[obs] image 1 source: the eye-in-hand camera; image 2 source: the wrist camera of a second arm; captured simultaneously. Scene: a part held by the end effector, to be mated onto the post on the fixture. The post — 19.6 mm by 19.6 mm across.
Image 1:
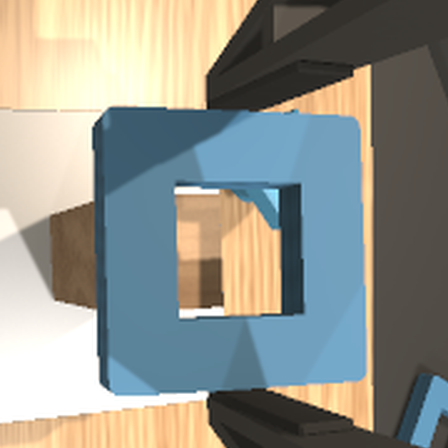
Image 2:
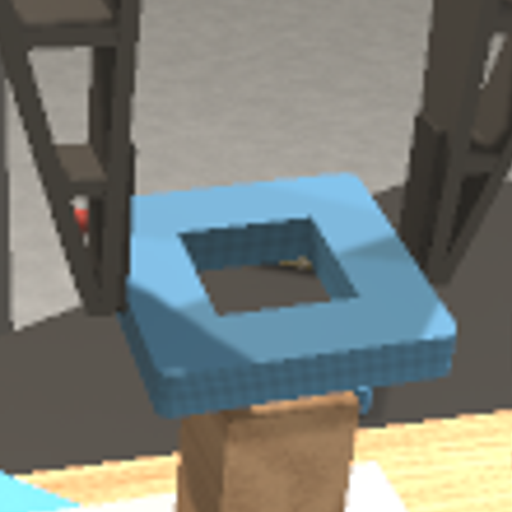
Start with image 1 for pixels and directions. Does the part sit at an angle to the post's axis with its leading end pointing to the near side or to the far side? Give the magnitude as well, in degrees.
far side, 3°
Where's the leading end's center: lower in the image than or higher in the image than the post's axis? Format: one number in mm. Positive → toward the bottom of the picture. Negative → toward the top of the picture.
0.3
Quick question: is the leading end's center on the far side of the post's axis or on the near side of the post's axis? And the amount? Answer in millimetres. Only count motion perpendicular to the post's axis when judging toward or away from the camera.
far side, 6.3 mm
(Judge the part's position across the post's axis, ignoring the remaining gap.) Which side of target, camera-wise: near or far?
Far.
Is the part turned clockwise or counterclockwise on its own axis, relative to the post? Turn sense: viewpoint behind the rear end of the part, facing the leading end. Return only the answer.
clockwise
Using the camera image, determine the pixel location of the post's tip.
(169, 252)
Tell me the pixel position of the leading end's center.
(222, 252)
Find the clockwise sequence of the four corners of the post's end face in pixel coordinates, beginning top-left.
(111, 195), (219, 193), (223, 307), (116, 314)
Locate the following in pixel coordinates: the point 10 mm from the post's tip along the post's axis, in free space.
(193, 251)
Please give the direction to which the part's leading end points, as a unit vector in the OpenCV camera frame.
[-0.25, 0.02, 0.97]
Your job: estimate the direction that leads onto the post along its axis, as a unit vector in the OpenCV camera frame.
[-0.31, -0.01, 0.95]
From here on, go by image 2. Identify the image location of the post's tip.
(271, 373)
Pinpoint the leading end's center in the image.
(263, 306)
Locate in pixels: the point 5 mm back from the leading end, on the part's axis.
(265, 278)
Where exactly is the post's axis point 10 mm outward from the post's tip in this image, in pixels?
(278, 314)
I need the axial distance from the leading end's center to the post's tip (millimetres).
7.3 mm
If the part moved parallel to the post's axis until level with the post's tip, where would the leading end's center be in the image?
(258, 348)
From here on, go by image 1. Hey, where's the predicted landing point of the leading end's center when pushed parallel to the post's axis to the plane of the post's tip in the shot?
(203, 252)
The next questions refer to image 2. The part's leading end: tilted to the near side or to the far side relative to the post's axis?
far side
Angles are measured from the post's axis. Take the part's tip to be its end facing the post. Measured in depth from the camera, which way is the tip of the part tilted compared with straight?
Away from the camera
